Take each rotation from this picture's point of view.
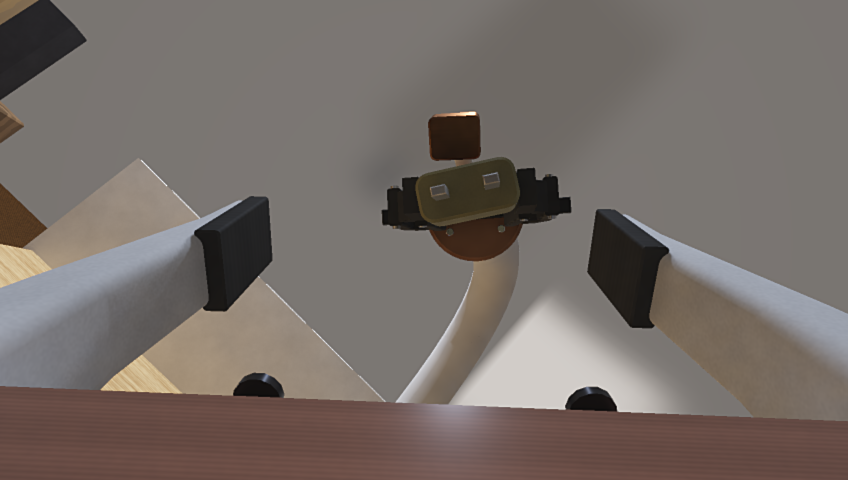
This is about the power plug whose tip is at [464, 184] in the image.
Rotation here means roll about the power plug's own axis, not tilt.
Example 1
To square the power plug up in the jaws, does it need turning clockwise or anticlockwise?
clockwise
